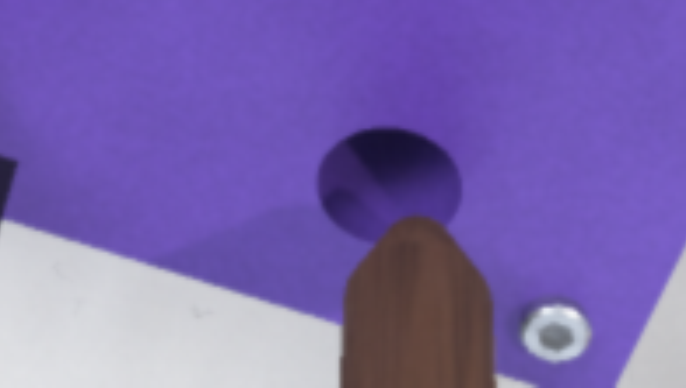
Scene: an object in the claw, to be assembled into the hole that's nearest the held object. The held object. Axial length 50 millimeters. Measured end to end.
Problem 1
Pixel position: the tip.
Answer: (418, 242)

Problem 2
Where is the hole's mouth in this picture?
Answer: (389, 187)

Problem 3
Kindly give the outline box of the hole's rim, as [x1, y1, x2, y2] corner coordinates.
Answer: [316, 127, 462, 245]

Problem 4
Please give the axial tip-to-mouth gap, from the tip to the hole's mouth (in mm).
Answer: 2.6 mm

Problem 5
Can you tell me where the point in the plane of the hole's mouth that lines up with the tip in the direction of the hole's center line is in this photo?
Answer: (418, 215)

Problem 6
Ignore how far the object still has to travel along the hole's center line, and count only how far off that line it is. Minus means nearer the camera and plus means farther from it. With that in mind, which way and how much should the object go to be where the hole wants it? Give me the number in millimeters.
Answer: -2.1 mm

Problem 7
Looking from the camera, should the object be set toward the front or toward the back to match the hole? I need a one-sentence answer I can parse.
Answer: It should be set toward the front.
